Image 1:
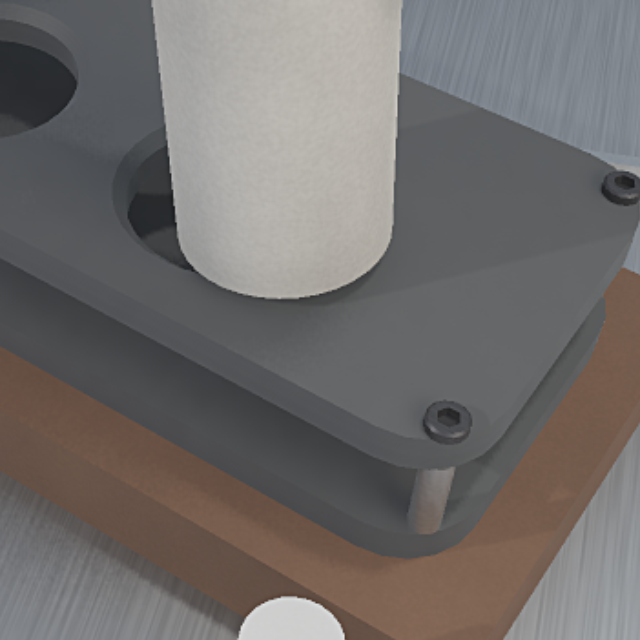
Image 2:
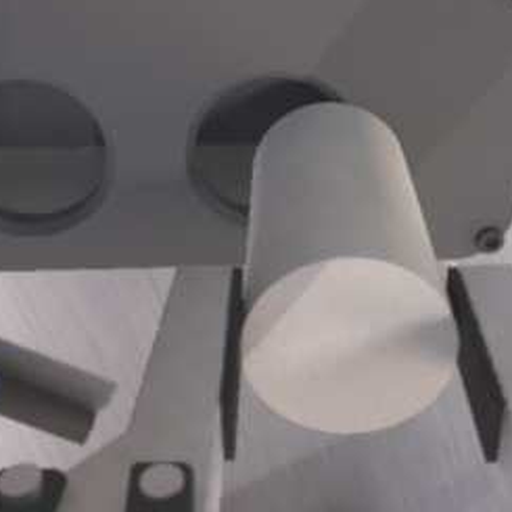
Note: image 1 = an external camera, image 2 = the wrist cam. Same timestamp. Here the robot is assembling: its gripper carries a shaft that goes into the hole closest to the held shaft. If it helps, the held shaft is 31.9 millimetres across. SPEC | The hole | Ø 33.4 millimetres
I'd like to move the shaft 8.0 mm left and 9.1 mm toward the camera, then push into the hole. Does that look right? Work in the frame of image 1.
No. That move goes the wrong way. Tilt the shaft's tail end 5 deg right and 3 deg toward the camera, pivoting on its tip. Move the shaft 8.0 mm left and 9.1 mm away from the camera. Then push it straight in.
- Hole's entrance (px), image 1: [233, 190]
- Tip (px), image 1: [284, 225]
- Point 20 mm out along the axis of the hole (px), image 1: [237, 84]
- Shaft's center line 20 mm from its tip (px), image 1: [280, 112]
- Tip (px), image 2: [328, 172]
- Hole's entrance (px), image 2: [273, 154]
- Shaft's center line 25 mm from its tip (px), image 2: [335, 233]
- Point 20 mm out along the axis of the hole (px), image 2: [283, 200]
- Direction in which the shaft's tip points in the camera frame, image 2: [0.03, -0.41, 0.91]
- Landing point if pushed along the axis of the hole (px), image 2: [327, 168]
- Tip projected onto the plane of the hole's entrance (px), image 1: [283, 234]
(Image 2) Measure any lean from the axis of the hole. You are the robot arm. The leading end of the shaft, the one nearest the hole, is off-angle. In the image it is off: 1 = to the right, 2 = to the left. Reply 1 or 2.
1
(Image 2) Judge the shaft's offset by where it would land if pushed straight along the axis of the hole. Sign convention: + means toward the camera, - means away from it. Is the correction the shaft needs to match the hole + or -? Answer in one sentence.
The correction is +.
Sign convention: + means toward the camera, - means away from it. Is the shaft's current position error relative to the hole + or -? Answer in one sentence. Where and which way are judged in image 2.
The error is -.
